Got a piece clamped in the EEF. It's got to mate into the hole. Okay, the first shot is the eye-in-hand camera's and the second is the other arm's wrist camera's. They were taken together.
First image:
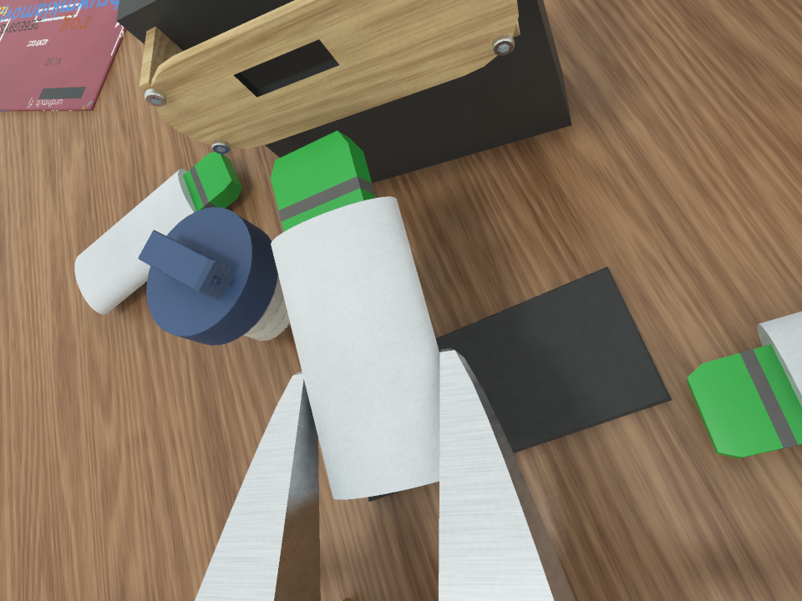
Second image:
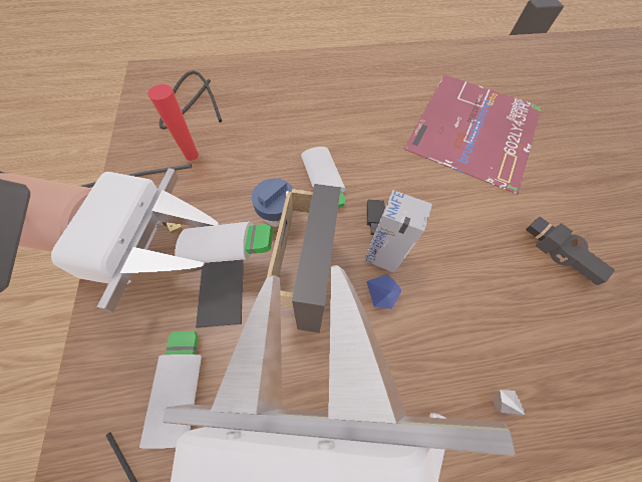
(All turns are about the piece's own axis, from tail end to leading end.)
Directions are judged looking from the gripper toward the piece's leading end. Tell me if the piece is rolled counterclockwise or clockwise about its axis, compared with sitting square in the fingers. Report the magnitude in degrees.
Clockwise, 1°
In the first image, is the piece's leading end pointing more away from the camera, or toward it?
Away
